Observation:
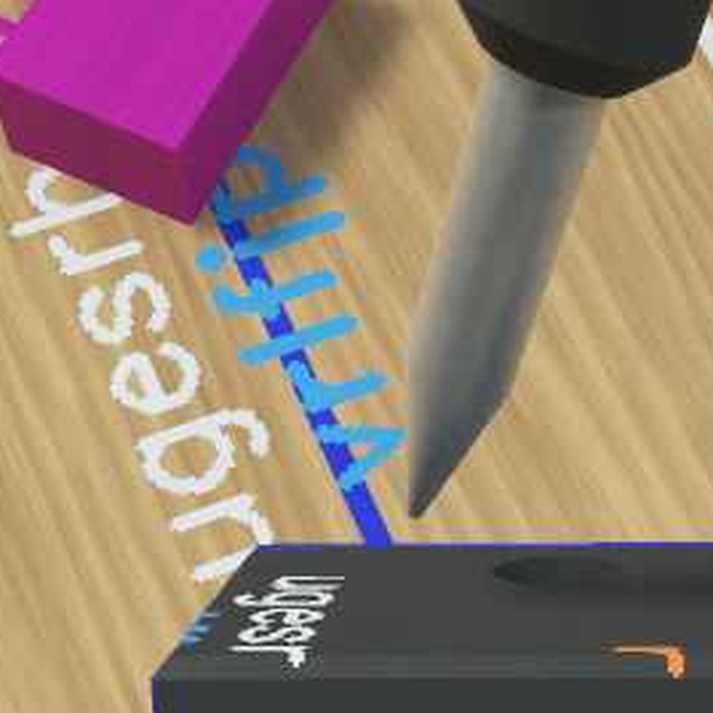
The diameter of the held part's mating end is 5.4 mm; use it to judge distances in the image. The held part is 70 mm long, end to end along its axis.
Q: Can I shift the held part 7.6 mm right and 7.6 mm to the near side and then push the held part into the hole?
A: Not yet. That move goes the wrong way. Swing the held part's tail end 17 deg left and 20 deg to the far side, pivoting on its tip. Shift the held part 7.6 mm right and 7.6 mm to the far side. Then slide it straight in.
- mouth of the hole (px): (559, 570)
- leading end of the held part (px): (413, 514)
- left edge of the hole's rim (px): (491, 571)
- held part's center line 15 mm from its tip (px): (502, 229)
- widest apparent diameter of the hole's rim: 136 px
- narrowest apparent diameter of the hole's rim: 29 px
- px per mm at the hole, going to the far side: 3.9
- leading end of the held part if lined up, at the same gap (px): (559, 486)
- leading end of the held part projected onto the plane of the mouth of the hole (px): (416, 604)
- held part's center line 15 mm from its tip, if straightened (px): (404, 192)
